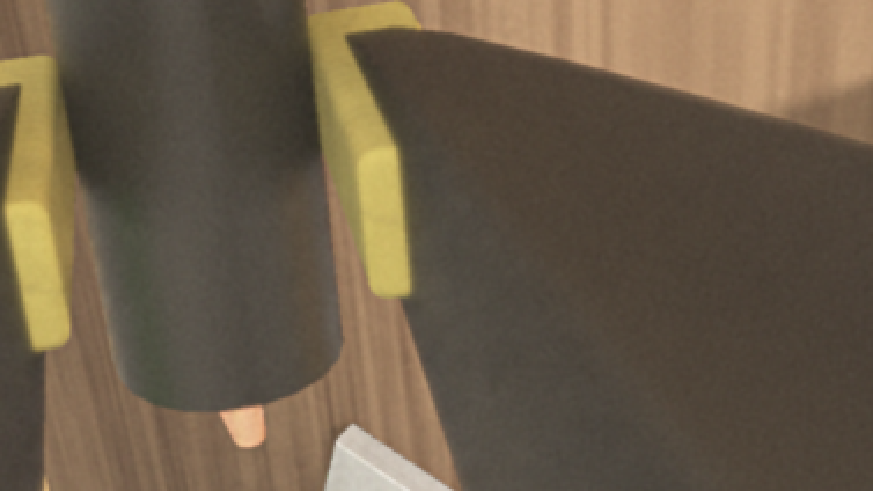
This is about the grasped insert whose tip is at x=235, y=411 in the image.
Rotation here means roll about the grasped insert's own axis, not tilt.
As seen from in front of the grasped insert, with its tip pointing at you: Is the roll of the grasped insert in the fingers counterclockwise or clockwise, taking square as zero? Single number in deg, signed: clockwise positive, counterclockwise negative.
11

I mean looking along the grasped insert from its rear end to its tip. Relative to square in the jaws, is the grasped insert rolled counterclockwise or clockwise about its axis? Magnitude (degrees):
11° counterclockwise

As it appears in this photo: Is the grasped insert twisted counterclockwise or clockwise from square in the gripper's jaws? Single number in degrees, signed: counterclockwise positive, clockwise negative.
11
